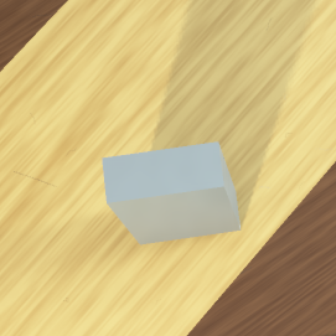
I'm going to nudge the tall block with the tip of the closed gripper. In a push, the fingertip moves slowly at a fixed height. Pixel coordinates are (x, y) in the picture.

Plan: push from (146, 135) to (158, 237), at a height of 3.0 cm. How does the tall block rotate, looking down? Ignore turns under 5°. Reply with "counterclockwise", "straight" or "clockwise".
counterclockwise

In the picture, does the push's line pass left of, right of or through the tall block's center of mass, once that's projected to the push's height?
Left of it

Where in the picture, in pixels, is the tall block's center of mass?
(176, 196)

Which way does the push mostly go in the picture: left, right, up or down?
down
